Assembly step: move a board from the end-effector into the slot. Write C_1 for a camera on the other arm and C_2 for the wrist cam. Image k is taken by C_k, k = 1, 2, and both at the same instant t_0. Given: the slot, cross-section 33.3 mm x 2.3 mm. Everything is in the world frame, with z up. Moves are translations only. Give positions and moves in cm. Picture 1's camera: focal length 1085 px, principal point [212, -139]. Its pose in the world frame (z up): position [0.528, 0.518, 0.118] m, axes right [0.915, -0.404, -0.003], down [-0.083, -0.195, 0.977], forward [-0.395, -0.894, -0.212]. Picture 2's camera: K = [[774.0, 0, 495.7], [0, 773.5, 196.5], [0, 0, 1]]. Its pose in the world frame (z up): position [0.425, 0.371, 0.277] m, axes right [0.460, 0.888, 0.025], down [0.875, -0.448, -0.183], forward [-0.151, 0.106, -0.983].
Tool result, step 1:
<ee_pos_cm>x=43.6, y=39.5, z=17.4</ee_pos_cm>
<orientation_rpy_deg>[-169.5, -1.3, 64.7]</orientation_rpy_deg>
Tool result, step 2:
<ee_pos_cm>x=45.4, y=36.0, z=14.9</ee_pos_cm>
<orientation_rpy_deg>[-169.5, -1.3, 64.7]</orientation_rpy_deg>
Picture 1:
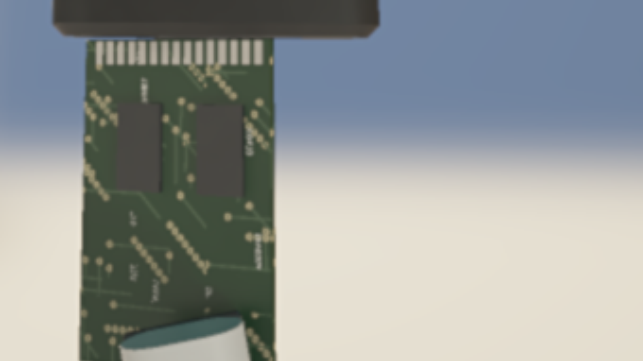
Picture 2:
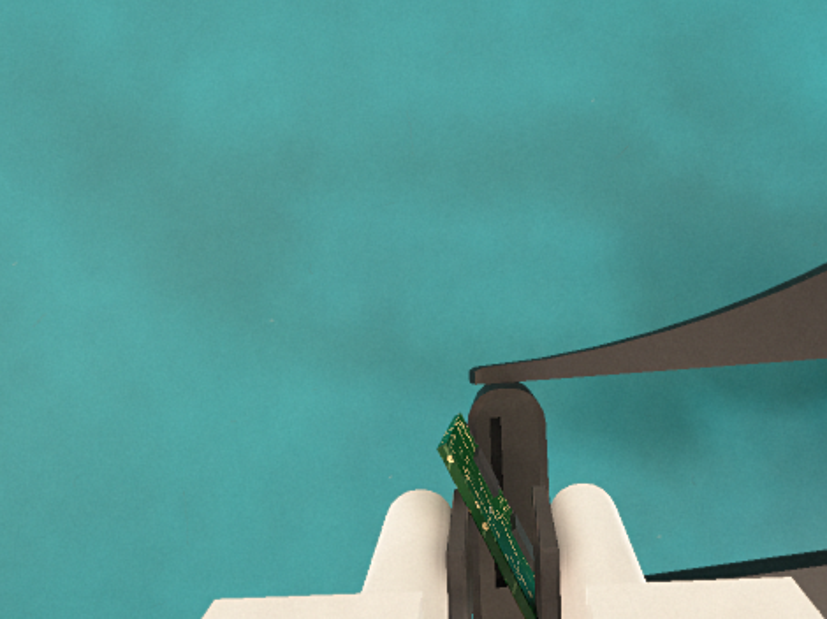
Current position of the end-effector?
x=45.4, y=36.0, z=14.9
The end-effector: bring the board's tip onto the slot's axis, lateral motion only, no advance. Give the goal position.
x=45.7, y=35.9, z=14.9
